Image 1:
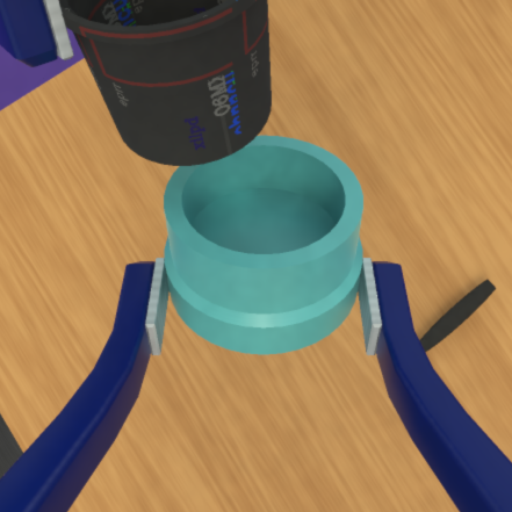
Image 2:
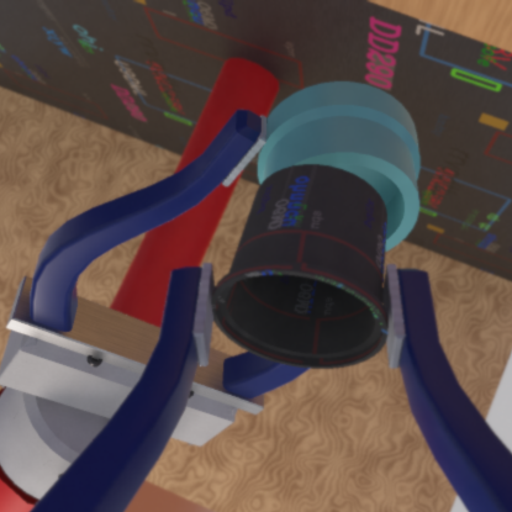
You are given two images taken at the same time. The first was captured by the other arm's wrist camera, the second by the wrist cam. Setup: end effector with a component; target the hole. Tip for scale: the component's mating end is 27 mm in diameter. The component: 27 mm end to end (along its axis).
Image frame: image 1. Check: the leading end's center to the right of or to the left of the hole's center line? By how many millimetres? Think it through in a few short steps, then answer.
Leading end at (193, 107), hole at (263, 195)
Gap along the axis ≈ 13.0 mm
Pushed straight in, it lands at (199, 167)
Its miss has a component of 62.6 px to the left
Scale that way ≈ 5.44 px/mm
Offset = 62.6 / 5.44 = 11.5 mm
So: 11.5 mm left
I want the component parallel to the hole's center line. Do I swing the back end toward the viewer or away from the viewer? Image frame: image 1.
Away
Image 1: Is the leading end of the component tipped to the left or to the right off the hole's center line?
Right
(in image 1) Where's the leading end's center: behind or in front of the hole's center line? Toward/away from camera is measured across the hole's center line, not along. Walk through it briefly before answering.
Image 1: leading end at (193, 107), hole at (263, 195)
Image 2: leading end at (320, 212), hole at (339, 213)
Let g be the gap along the axis, d the offset away from image 1's camera, and s the offset to the right in image 1
s ≈ -11.5 mm
In image 1 it looks 14.9 mm out along the axis: 0.76 g + 0.65 d + 0.04 s = 14.9
In image 2 it looks -0.3 mm out along the axis: 0.72 g - 0.55 d + 0.42 s = -0.3
Solving: g = 12.9 mm, d = 8.6 mm
So: Behind
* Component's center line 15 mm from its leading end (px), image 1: (175, 32)
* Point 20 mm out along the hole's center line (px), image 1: (263, 97)
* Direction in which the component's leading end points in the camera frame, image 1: [0.09, 0.53, 0.84]
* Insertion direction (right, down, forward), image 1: [0.00, 0.65, 0.76]
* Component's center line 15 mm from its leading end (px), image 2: (308, 272)
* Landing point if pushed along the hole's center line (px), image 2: (319, 168)
